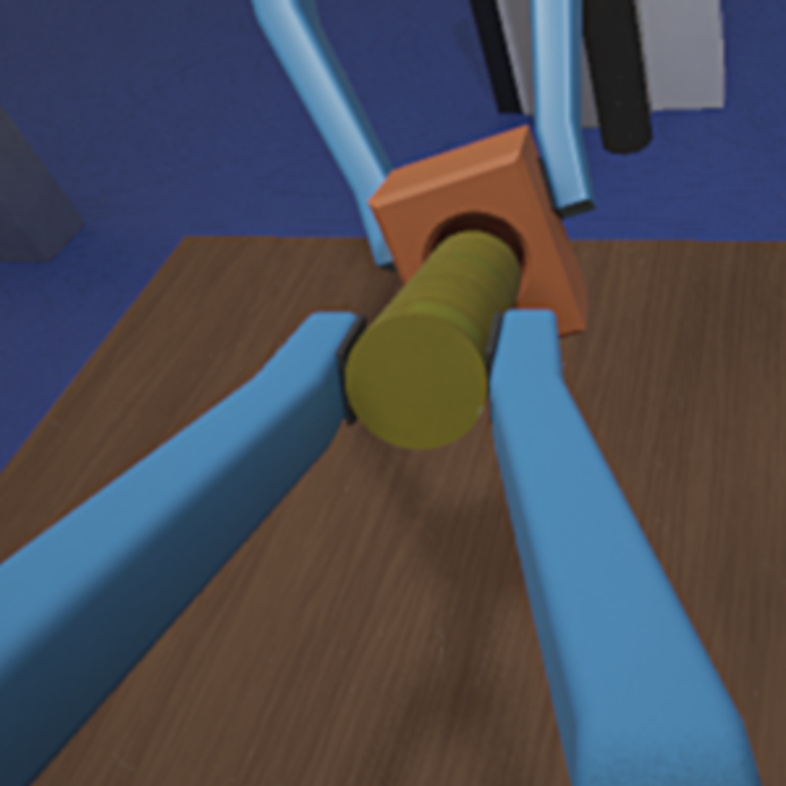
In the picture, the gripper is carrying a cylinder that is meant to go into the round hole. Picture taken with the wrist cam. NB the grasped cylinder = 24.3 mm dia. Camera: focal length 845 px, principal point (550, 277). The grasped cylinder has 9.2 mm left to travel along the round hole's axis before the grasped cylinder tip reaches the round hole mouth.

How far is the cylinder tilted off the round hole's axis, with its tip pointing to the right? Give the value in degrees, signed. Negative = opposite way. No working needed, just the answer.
+2.8

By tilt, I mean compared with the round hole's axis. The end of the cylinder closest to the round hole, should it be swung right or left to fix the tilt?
It should be swung left.

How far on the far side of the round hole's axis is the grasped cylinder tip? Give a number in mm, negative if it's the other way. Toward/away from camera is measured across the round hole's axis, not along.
+0.2

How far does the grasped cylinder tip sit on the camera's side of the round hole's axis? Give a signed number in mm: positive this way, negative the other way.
-0.2

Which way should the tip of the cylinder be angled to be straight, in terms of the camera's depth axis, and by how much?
Toward the camera, 8.0°

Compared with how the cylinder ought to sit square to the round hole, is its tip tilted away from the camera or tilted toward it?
Away from the camera
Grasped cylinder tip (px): (473, 278)
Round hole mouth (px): (477, 264)
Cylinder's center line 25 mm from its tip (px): (459, 304)
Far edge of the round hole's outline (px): (463, 305)
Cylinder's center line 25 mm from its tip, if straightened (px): (460, 319)
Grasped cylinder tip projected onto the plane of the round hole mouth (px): (478, 265)
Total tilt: 8.5°
